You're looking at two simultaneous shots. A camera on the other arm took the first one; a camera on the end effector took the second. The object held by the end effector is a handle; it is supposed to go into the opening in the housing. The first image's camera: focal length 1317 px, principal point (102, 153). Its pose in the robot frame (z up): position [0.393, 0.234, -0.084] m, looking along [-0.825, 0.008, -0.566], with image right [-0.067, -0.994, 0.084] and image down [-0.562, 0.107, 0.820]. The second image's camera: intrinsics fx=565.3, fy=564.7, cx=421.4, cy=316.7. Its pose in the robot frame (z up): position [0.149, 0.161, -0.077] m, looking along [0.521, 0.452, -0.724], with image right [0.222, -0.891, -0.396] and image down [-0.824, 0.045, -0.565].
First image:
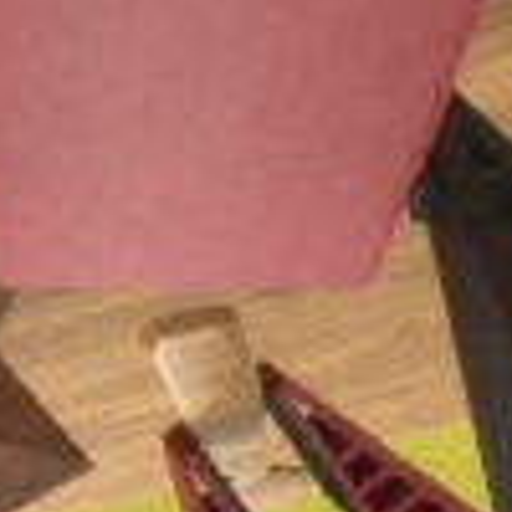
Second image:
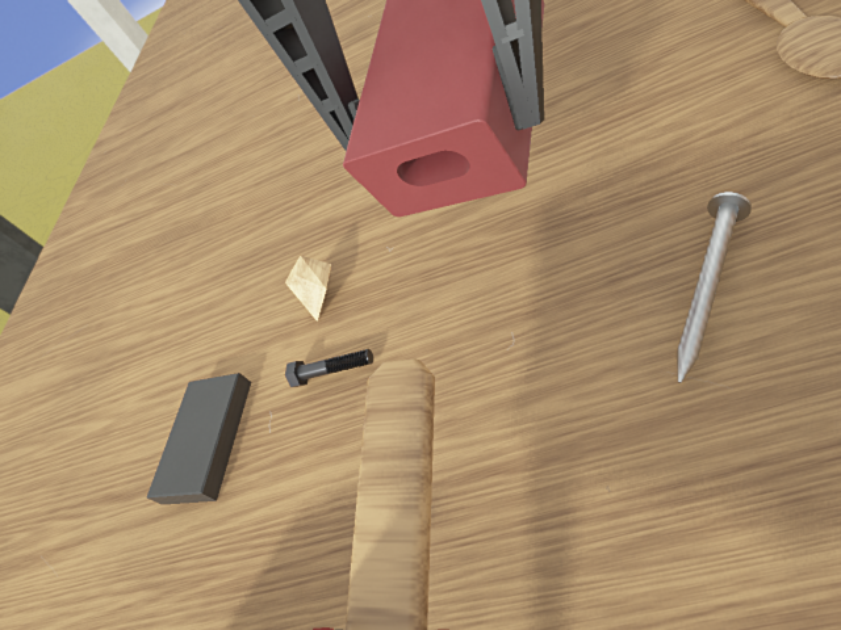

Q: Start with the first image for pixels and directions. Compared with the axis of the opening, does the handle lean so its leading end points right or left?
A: left
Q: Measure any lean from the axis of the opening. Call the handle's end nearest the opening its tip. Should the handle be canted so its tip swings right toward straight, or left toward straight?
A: Right
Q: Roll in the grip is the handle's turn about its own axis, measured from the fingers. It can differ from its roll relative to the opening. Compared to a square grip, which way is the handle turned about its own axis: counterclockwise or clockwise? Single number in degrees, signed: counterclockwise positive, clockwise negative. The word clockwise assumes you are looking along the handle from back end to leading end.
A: 23
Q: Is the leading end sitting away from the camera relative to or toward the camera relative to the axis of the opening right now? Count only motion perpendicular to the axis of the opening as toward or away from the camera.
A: away
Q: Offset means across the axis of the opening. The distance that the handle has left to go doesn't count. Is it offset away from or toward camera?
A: Away
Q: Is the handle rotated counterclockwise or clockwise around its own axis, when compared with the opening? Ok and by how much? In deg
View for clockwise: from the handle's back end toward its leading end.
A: clockwise, 12°
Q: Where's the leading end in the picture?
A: (185, 322)
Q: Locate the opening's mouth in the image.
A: (189, 195)
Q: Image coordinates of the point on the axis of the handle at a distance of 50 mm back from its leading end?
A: (220, 402)
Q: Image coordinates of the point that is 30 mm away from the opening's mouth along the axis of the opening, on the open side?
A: (188, 281)
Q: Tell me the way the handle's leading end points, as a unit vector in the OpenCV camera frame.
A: [-0.19, -0.42, -0.89]
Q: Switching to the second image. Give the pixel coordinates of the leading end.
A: (401, 363)
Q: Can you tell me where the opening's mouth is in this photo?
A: (432, 169)
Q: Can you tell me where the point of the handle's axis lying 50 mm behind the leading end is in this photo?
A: (387, 601)
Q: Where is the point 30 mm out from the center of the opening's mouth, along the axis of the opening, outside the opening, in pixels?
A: (414, 265)
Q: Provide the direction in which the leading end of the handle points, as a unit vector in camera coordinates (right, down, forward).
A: [0.04, -0.88, 0.47]
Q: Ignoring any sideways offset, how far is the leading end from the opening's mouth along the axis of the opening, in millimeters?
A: 55.3 mm
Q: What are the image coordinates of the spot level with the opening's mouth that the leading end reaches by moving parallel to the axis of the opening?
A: (436, 174)
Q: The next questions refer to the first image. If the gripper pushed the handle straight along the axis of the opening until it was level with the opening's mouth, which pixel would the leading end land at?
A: (188, 178)
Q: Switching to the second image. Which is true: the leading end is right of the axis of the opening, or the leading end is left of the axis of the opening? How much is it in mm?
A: right, 1.2 mm
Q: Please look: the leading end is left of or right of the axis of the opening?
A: right
